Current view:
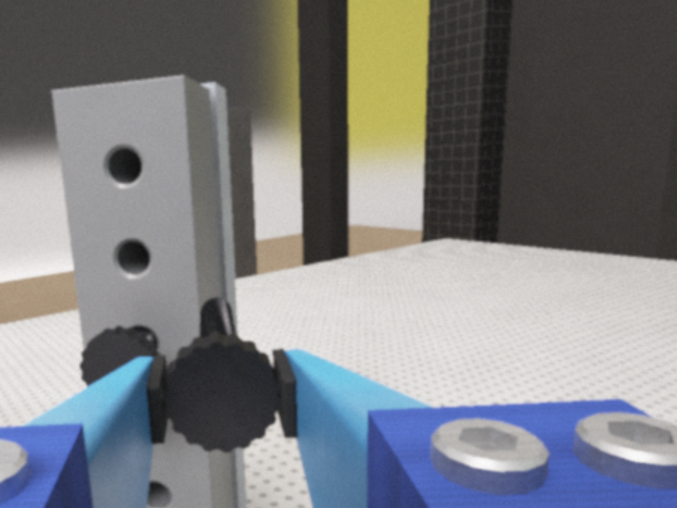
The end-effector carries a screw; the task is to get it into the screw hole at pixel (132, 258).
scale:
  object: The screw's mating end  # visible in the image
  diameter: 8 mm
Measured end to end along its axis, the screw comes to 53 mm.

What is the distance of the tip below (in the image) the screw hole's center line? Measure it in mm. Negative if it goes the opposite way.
12.1
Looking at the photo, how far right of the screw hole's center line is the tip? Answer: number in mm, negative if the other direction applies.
22.2
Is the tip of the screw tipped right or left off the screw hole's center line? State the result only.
left
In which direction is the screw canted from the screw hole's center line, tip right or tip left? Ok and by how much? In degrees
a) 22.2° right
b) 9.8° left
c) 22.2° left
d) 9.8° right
b
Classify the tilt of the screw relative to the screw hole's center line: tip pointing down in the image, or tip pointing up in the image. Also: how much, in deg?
down, 0.9°
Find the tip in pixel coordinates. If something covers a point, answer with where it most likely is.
[216, 312]
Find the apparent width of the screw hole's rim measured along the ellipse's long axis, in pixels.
35 px
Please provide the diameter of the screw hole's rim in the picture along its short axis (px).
32 px
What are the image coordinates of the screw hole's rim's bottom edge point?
[133, 275]
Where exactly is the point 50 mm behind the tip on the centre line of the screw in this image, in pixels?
[220, 390]
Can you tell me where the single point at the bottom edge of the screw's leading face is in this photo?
[215, 326]
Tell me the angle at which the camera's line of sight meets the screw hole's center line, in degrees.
20.1°
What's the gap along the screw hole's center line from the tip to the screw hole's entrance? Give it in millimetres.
2.4 mm
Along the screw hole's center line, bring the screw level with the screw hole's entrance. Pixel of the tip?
[217, 309]
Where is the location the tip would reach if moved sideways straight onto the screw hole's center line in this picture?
[129, 260]
